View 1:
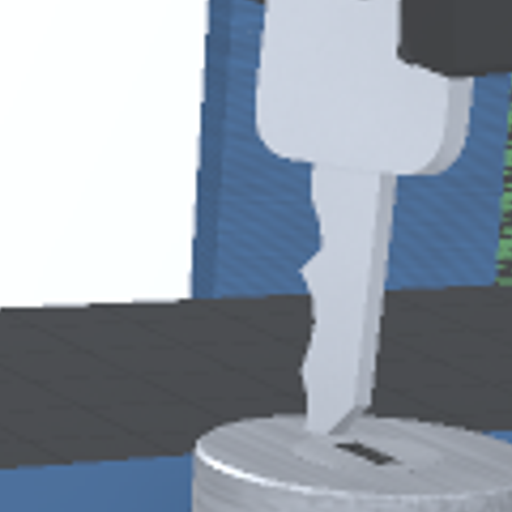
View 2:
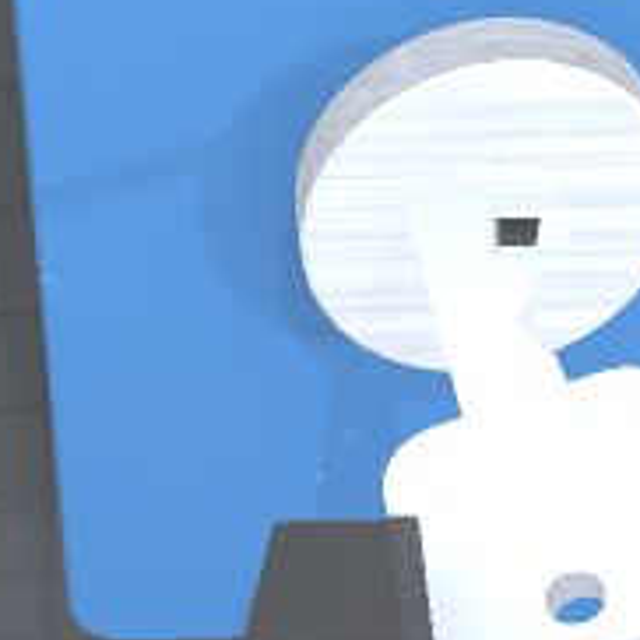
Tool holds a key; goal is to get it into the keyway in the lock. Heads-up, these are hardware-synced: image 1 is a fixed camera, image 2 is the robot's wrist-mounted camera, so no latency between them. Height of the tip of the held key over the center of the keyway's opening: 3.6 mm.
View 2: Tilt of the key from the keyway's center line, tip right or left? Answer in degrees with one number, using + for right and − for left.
-3
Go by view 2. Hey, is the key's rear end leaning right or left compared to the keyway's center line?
right
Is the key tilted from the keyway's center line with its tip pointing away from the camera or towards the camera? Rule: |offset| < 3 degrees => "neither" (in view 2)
towards
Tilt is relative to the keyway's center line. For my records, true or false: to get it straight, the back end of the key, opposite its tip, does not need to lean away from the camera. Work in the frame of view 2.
True
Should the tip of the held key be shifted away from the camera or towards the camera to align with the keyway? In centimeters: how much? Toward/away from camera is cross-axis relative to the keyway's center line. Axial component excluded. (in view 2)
0.88 cm away
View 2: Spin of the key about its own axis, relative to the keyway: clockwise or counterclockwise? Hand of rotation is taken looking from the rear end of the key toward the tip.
counterclockwise
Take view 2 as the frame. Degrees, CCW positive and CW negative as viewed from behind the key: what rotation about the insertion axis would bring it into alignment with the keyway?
-21°
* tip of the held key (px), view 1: (323, 432)
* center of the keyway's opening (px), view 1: (367, 453)
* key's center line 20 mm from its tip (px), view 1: (349, 209)
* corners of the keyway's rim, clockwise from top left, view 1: (330, 444), (357, 442), (404, 462), (377, 465)
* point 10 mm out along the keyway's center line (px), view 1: (375, 346)
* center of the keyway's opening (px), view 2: (489, 232)
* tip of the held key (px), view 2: (450, 181)
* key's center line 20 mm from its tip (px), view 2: (508, 373)
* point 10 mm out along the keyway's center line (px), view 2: (508, 311)
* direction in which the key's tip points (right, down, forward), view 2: [-0.13, -0.84, 0.53]
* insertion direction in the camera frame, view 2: [-0.04, -0.78, 0.62]
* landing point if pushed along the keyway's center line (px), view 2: (444, 154)
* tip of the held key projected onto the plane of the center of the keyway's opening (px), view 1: (321, 471)
